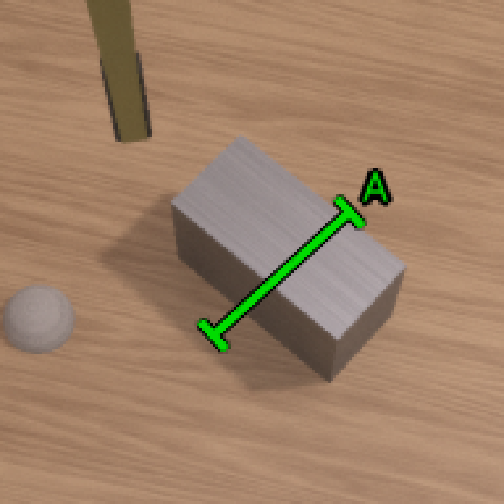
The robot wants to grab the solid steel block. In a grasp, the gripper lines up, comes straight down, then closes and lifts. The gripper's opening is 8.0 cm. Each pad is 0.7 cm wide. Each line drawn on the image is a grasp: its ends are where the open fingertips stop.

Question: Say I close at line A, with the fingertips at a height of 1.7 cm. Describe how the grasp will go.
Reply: It's held firmly, and lifts cleanly.
